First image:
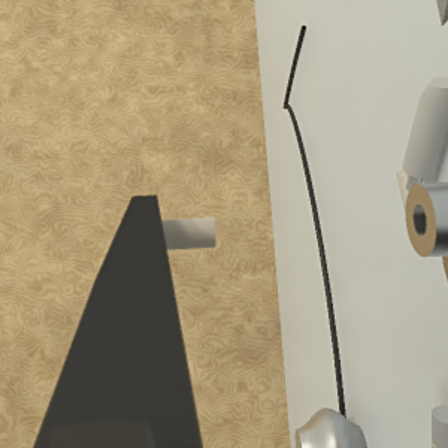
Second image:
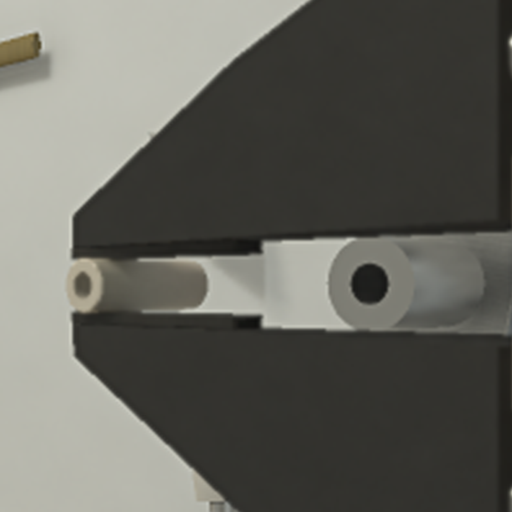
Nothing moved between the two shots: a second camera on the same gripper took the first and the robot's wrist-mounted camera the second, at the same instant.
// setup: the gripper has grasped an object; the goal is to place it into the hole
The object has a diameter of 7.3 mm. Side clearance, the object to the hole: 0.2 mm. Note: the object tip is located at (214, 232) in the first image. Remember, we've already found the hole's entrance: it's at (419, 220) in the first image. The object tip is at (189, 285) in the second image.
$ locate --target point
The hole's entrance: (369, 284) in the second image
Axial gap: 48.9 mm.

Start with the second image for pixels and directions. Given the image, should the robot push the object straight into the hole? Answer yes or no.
Yes. It's lined up and straight, so push it straight in.

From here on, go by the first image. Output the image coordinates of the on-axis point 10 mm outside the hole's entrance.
(377, 222)

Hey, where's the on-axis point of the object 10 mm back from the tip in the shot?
(173, 234)

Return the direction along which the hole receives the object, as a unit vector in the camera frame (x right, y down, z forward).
[1.00, -0.06, -0.03]

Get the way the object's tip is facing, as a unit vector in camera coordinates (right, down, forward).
[1.00, -0.06, -0.03]

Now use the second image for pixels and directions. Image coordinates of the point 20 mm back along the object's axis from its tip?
(90, 285)

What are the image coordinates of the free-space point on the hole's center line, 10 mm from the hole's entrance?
(338, 284)

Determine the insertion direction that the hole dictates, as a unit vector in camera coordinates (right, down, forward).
[0.77, -0.01, 0.64]

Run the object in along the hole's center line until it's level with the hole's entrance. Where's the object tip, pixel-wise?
(369, 284)

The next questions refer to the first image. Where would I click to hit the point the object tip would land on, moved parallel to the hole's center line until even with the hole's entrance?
(419, 220)

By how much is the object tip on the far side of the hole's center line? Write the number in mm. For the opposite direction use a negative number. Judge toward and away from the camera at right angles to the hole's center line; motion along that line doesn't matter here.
0
